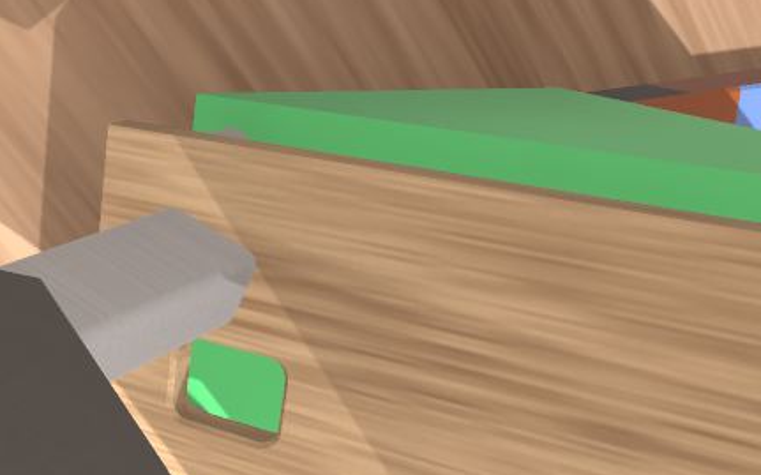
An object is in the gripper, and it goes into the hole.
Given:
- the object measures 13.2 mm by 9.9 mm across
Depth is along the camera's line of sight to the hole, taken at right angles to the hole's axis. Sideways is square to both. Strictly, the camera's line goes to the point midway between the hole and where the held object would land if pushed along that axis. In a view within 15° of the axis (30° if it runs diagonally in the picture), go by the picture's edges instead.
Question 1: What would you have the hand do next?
Tilt the object's rear end 3° towards the camera, pivoting on its leading end. Twist it 18° counterclockwise, as seen from its rear end. Shift the object 15.1 mm down in the image and 12.6 mm away from the camera. Then guide it straight in.
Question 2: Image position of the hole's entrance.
(224, 391)
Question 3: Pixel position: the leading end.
(201, 263)
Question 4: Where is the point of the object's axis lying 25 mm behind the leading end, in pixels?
(80, 314)
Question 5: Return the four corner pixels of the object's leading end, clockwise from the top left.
(174, 211), (254, 258), (228, 316), (151, 268)
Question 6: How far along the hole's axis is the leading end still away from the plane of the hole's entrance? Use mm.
11.2 mm
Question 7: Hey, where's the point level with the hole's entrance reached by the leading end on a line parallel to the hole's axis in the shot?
(242, 245)
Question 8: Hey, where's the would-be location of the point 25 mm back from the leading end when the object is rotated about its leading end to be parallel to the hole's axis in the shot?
(91, 313)
